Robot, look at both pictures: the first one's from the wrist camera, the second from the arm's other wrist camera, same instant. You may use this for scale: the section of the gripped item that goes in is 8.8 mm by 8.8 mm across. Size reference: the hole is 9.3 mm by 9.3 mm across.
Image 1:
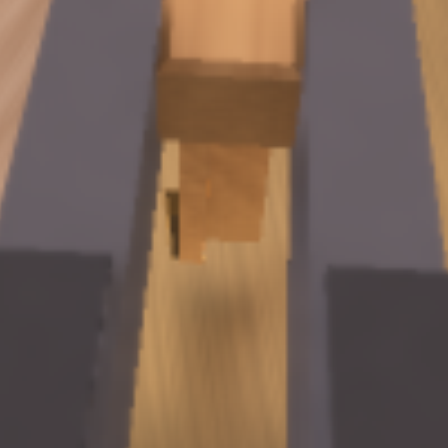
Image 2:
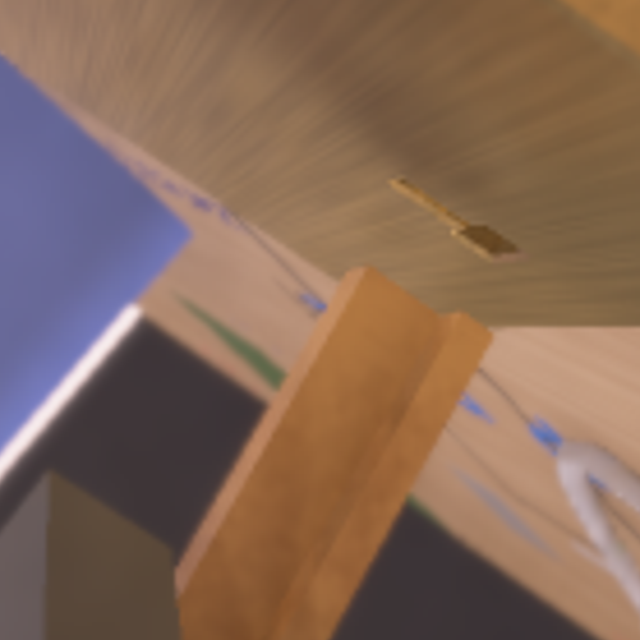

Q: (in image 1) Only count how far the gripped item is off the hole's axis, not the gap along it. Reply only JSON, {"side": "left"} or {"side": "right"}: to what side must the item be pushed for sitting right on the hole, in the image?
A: {"side": "left"}

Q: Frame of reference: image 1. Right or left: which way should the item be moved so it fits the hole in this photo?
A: left

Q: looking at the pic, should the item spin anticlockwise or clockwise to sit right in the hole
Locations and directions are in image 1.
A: anticlockwise

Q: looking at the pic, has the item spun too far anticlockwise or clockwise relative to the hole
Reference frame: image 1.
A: clockwise

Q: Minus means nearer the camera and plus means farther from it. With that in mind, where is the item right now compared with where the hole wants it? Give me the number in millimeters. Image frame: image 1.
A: -6.3 mm

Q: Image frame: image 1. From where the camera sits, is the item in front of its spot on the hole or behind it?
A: in front

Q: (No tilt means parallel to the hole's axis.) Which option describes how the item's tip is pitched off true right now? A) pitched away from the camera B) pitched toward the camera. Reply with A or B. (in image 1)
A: A

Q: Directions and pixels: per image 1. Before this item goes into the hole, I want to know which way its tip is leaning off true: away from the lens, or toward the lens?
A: Away from the lens

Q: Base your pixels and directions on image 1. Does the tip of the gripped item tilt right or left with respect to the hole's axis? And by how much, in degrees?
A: 0 deg

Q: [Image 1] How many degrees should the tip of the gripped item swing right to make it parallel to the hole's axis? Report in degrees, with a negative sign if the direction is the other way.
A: 0
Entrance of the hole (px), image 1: (209, 219)
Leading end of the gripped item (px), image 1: (221, 227)
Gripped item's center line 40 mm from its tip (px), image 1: (230, 56)
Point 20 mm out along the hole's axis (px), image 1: (214, 109)
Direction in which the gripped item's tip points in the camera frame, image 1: [-0.06, 0.49, 0.87]
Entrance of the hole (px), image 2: (453, 220)
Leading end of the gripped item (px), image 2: (409, 305)
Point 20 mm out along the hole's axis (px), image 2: (292, 459)
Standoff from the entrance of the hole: 0.74 cm
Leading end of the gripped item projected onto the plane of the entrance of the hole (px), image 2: (473, 211)
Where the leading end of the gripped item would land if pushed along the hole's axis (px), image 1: (219, 265)
